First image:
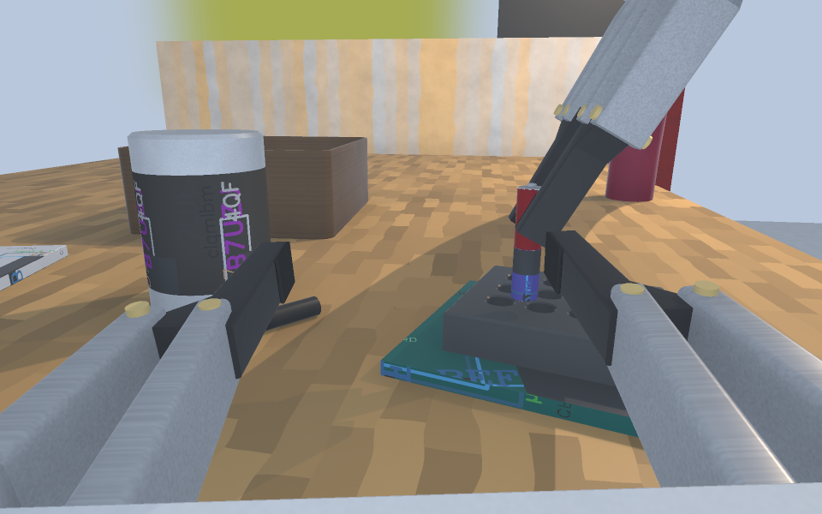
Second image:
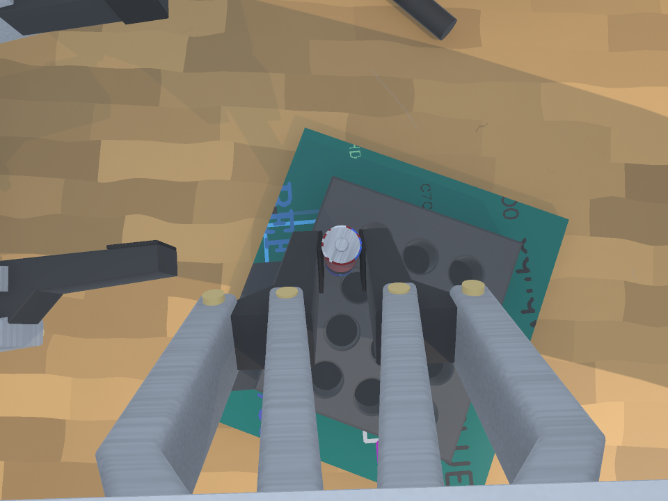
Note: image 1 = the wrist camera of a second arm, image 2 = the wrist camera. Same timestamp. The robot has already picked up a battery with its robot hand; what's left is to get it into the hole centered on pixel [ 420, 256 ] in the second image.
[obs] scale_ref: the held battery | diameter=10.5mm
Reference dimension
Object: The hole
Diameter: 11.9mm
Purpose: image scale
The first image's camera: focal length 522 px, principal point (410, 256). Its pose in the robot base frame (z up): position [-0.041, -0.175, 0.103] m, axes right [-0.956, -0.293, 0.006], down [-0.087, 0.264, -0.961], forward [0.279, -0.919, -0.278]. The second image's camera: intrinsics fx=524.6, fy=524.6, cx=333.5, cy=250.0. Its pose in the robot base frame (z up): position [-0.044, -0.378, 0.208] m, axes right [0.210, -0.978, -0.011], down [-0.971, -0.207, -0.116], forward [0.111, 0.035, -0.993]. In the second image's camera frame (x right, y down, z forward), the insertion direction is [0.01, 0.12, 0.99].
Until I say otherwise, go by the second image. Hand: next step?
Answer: Move the battery 28.3 mm right and 2.3 mm toward the top of the picture. Then slide it straight in.
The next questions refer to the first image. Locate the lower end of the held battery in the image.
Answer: (524, 297)
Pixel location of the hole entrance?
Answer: (510, 288)
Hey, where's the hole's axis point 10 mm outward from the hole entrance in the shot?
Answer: (511, 267)
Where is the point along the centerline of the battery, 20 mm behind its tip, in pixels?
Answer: (527, 248)
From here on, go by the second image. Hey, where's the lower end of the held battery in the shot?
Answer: (340, 261)
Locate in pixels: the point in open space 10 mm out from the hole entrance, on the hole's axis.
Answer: (424, 253)
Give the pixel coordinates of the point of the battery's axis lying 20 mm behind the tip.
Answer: (340, 255)
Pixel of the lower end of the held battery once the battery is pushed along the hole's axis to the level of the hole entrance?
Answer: (340, 263)
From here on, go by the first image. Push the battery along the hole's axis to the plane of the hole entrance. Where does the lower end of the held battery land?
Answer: (523, 312)
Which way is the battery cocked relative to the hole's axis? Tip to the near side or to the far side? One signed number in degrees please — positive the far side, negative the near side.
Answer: 0
